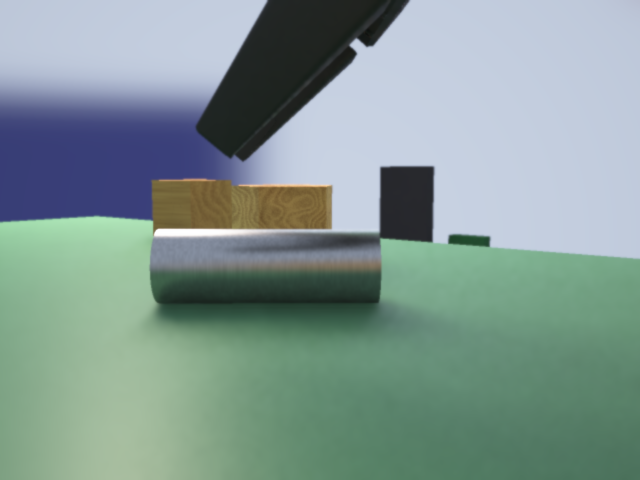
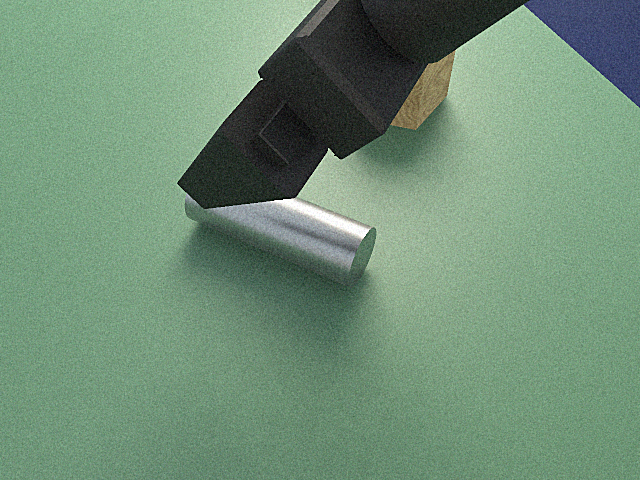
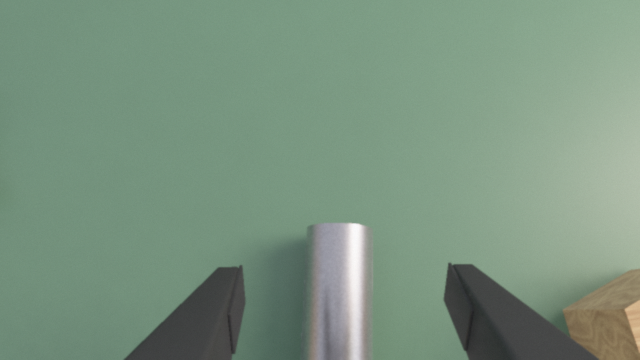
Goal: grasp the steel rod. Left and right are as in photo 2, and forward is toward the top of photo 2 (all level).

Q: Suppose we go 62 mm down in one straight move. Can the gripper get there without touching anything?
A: No.
